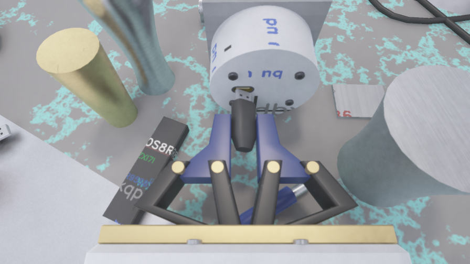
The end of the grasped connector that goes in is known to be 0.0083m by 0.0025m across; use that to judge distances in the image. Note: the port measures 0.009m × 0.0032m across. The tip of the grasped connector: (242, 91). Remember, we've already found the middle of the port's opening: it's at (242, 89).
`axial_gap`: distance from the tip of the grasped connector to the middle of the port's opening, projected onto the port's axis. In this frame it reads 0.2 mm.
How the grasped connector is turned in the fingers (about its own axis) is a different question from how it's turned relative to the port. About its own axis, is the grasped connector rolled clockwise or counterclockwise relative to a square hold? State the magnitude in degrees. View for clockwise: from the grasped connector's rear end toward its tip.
28 degrees clockwise

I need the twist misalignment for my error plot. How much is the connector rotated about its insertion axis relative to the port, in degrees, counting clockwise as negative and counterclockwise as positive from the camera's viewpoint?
-28°

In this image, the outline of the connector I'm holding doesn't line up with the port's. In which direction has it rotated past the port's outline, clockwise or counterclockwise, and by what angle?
Clockwise, 28°.

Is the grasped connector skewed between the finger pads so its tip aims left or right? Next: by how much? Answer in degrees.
0 degrees

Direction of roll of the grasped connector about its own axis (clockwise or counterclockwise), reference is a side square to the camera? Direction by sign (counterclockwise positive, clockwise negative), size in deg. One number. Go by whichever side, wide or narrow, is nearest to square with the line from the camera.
-31

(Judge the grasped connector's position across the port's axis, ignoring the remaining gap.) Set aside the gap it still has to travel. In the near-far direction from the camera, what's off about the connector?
It's too far from the camera.

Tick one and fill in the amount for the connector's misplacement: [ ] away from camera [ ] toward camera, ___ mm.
Away from camera, 2 mm
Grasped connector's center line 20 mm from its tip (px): (243, 128)
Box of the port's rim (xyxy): [233, 87, 252, 91]
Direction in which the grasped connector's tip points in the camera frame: [0.00, -0.91, 0.42]
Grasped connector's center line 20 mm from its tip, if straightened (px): (244, 128)
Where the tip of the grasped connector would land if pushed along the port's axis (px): (242, 91)
